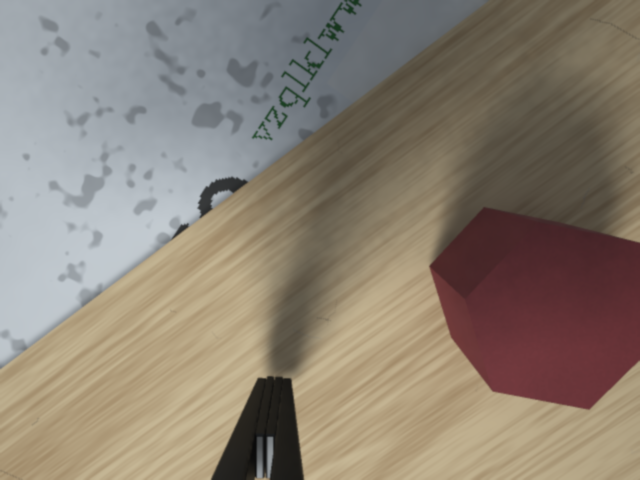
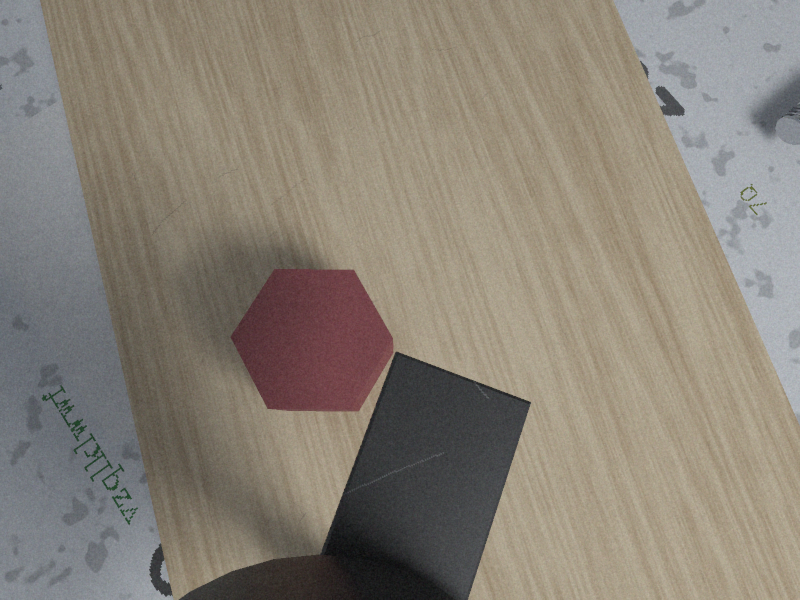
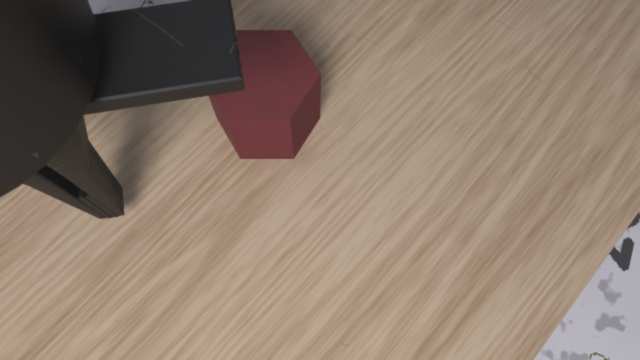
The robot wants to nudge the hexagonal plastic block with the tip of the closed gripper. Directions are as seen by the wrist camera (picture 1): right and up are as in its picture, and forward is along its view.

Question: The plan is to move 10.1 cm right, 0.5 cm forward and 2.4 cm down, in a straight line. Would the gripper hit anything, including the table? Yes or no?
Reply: No

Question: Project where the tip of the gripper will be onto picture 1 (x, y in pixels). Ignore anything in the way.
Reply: [620, 472]
